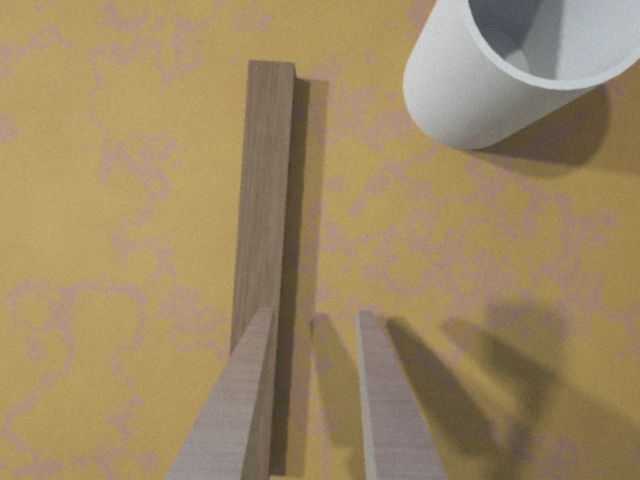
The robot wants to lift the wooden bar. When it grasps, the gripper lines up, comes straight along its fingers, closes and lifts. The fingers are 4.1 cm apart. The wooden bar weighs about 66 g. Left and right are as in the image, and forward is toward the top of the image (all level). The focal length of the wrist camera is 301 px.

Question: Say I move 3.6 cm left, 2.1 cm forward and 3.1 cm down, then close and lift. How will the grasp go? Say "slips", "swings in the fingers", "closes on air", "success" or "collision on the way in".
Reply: success

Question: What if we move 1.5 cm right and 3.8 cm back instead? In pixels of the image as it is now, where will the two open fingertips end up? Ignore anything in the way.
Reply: (305, 389) and (387, 392)

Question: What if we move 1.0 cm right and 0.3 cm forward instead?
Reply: (293, 307) and (376, 310)

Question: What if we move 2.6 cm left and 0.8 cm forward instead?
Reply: (221, 297) and (304, 300)
